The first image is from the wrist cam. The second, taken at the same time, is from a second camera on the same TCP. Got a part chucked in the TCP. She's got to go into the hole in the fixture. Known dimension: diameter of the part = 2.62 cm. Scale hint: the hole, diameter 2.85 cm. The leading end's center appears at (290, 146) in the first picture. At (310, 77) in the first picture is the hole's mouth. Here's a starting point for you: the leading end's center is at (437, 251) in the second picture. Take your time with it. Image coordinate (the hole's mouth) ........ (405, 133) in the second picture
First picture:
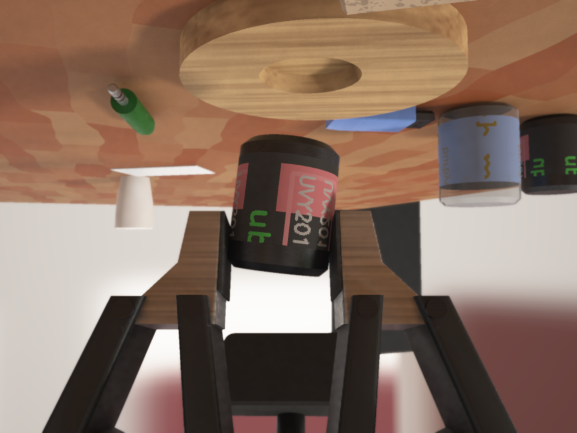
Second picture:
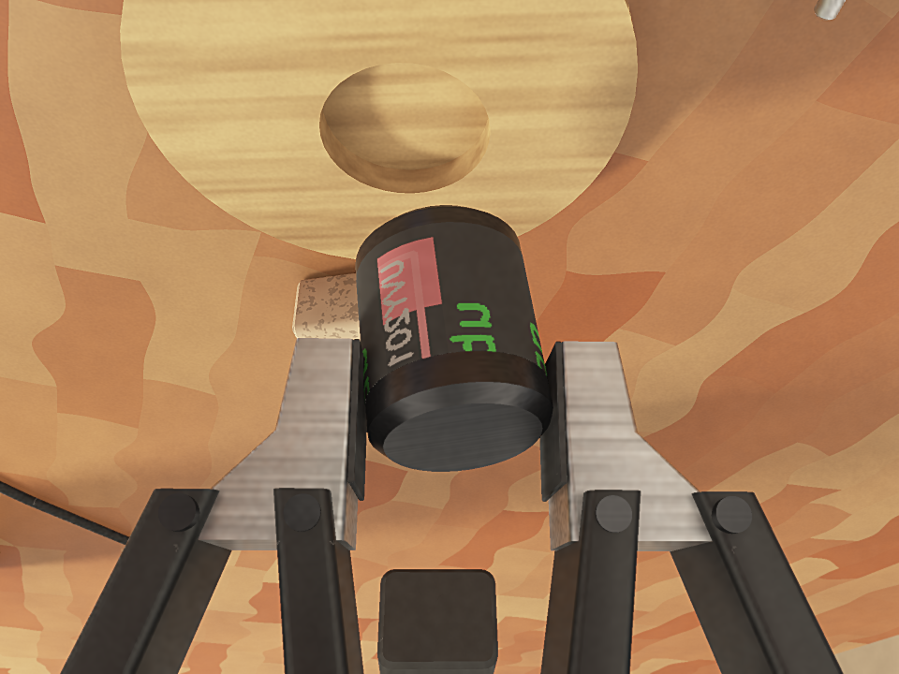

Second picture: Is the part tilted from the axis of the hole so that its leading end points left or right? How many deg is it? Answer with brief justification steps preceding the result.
Leading end at (437, 251)
30 mm back along its center line: (460, 420)
If it were straight, that would be at (436, 418)
The difference has a component of 24.7 px right
At about 7.16 px/mm, that's 24.7 / 7.16 = 3.4 mm
Its tail end leans asin(3.4 / 30) = 7° that way, so its leading end points left
Final answer: Left, 7°
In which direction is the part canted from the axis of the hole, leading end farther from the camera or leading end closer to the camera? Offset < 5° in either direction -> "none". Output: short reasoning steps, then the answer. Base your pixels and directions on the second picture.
If it were straight, the part would be seen about 50° from end-on
It's seen about 53° from end-on
Its tail end leans 53 - 50 = 3° farther from the camera, so its leading end points closer to the camera
Final answer: none
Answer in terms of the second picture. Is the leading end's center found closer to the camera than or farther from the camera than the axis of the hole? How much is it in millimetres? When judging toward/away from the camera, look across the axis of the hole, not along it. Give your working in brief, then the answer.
The second picture: leading end at (437, 251), hole at (405, 133)
The first picture: leading end at (290, 146), hole at (310, 77)
Let g be the gap along the axis, d the offset away from the second picture's camera, and s the offset to the right in the second picture
s ≈ 5.6 mm
In the second picture it looks 17.8 mm out along the axis: 0.68 g + 0.74 d - 0.02 s = 17.8
In the first picture it looks 17.3 mm out along the axis: 0.94 g - 0.34 d - 0.03 s = 17.3
Solving: g = 20.5 mm, d = 5.4 mm
Final answer: Farther, 5.4 mm
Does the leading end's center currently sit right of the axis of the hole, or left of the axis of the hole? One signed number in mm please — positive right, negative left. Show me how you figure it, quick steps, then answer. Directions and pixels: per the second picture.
Leading end at (437, 251), hole at (405, 133)
Gap along the axis ≈ 20.6 mm
Pushed straight in, it lands at (437, 159)
Its miss has a component of 33.1 px right
Scale that way ≈ 5.89 px/mm
Offset = 33.1 / 5.89 = 5.6 mm
Final answer: 5.6
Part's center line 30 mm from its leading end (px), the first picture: (277, 259)
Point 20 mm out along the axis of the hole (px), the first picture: (310, 148)
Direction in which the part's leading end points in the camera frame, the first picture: [0.11, -0.99, 0.10]
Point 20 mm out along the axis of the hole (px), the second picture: (401, 224)
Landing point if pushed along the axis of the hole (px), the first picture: (290, 69)
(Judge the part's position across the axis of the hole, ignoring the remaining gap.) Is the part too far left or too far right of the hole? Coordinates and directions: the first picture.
left
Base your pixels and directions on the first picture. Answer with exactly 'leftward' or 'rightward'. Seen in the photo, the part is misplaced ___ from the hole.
leftward
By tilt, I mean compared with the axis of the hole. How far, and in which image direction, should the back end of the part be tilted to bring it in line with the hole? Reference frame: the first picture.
6° to the right
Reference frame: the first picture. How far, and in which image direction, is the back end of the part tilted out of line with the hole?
6° to the left
